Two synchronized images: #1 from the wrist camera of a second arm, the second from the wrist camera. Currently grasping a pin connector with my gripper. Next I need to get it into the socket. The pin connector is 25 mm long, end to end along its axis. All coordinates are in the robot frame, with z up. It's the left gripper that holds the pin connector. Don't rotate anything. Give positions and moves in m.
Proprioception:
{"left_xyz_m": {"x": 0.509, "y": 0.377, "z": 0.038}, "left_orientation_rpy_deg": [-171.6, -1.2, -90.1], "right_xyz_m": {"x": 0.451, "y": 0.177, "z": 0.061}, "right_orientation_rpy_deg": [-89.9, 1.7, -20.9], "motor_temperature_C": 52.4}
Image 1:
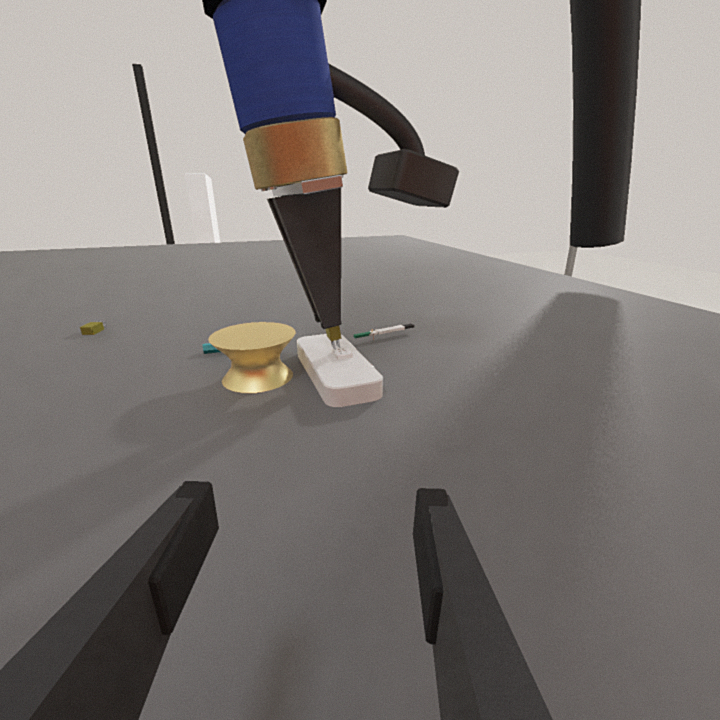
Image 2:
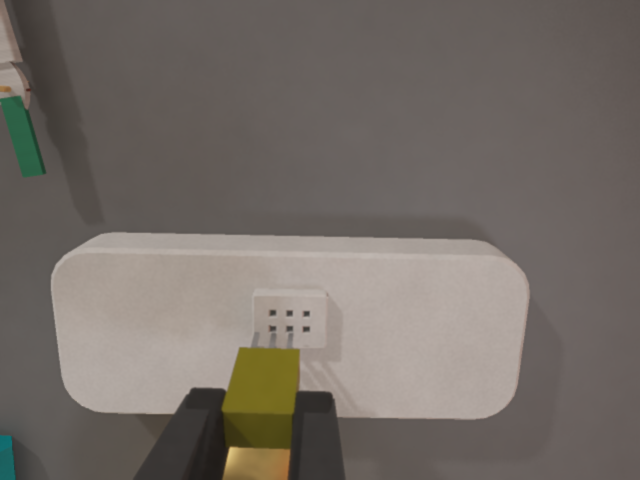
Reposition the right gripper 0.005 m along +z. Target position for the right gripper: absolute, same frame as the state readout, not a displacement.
{"x": 0.451, "y": 0.177, "z": 0.066}
